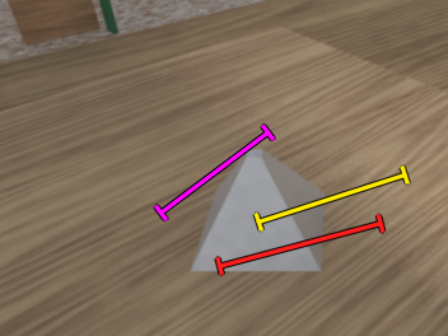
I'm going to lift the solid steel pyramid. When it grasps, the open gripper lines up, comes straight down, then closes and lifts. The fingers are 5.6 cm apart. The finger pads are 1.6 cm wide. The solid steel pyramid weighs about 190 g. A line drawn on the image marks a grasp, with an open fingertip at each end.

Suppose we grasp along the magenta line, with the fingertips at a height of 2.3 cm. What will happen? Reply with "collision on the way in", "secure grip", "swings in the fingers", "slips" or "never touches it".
slips
